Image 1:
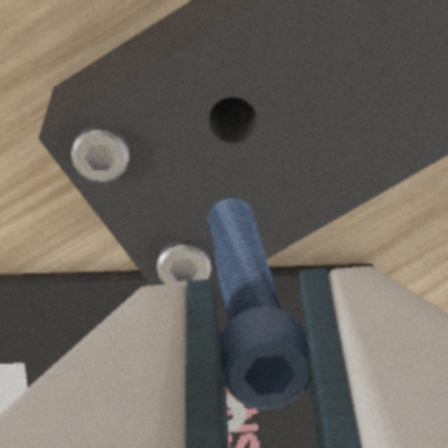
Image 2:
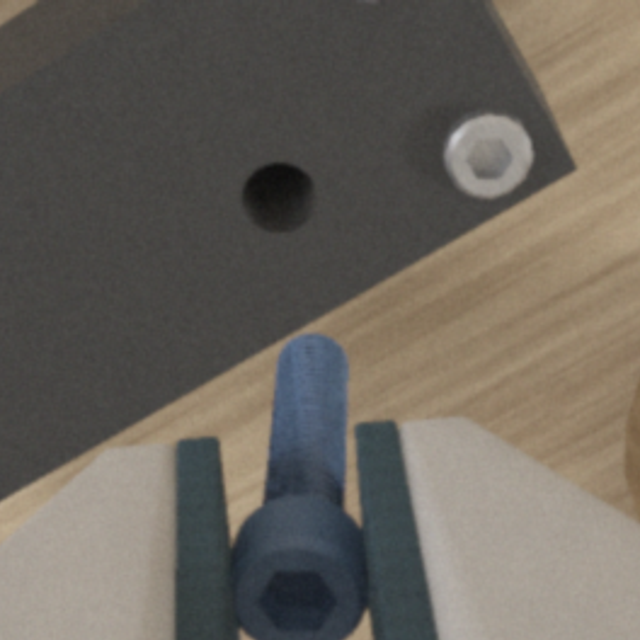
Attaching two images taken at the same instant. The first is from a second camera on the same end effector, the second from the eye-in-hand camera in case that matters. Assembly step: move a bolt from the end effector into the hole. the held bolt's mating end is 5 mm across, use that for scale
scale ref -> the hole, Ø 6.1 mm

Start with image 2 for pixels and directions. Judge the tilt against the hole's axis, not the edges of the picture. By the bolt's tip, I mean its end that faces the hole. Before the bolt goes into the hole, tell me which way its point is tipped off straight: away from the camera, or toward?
Away
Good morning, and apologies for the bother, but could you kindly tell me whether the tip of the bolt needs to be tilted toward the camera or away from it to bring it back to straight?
Toward
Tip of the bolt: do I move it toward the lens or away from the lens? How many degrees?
Toward the lens, 2.4°
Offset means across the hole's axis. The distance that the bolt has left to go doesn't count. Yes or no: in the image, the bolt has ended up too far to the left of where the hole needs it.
No
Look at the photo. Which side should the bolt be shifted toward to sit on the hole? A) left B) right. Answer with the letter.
A
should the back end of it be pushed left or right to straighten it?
right
